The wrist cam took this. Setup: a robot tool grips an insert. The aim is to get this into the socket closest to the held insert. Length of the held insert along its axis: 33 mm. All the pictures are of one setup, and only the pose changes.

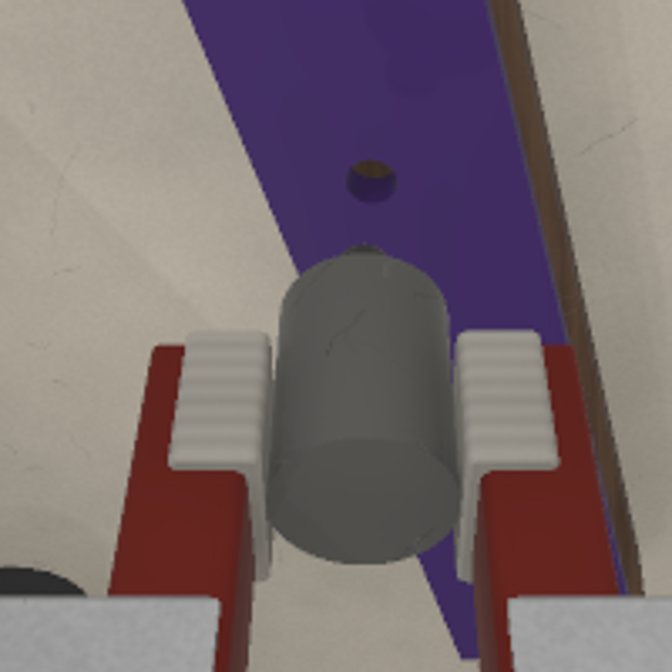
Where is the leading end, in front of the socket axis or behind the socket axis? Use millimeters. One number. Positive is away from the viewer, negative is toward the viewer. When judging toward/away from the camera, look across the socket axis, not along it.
0

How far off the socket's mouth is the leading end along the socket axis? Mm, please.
15 mm

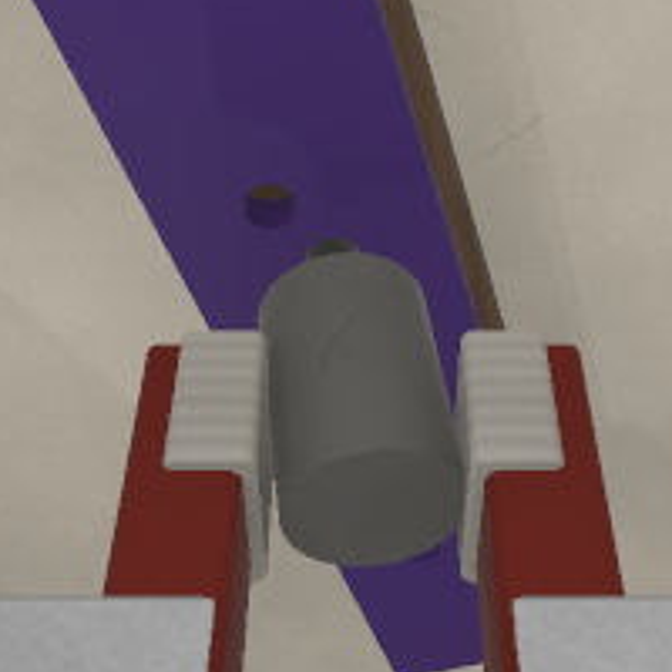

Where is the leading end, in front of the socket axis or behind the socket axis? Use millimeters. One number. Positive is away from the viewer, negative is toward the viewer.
2

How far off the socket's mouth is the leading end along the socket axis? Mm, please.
5 mm

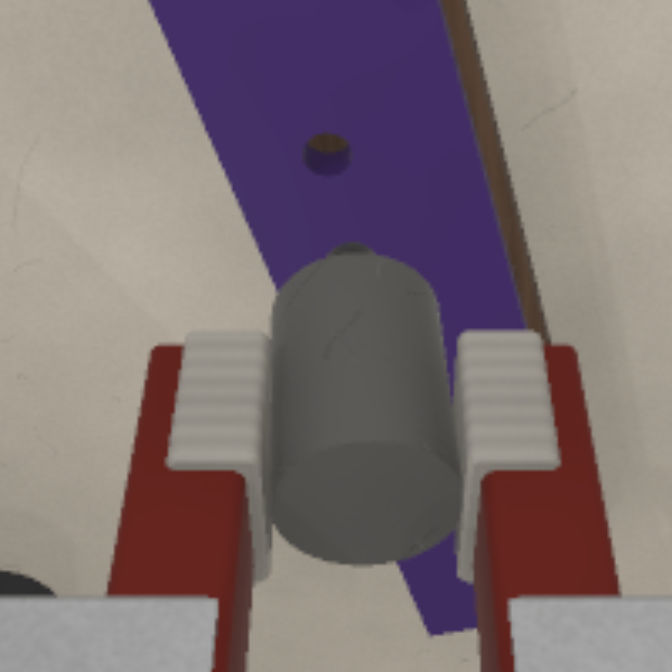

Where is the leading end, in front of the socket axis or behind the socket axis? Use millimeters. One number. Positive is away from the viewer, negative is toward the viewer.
-1

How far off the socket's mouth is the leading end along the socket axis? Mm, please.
21 mm
